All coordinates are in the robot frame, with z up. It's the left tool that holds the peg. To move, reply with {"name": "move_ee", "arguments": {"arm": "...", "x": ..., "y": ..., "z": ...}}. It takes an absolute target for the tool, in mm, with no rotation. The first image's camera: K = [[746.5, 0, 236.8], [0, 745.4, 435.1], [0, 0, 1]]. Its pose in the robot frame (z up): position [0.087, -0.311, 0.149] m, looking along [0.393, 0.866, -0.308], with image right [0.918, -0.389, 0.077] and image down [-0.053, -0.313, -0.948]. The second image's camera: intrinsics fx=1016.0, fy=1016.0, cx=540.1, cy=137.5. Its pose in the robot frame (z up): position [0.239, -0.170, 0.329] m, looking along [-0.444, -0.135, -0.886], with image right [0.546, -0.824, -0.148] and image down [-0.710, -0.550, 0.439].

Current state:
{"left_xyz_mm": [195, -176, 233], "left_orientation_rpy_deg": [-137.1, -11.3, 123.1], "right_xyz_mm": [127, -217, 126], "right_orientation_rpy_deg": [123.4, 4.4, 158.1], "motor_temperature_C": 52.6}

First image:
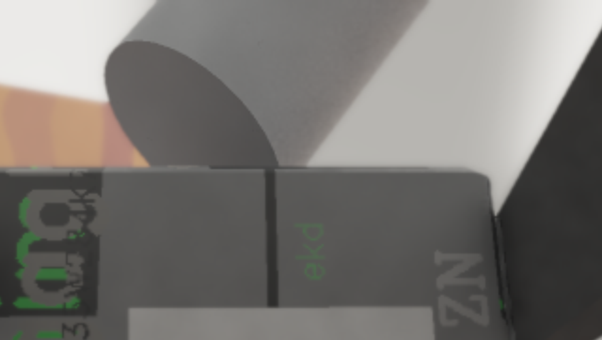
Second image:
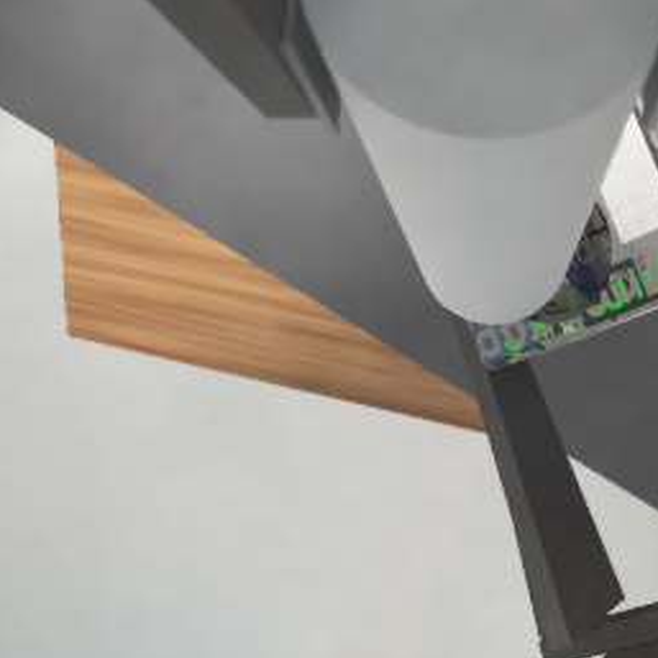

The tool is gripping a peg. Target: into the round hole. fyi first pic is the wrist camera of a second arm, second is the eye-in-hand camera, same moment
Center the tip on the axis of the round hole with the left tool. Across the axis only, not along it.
{"name": "move_ee", "arguments": {"arm": "left", "x": 195, "y": -178, "z": 234}}
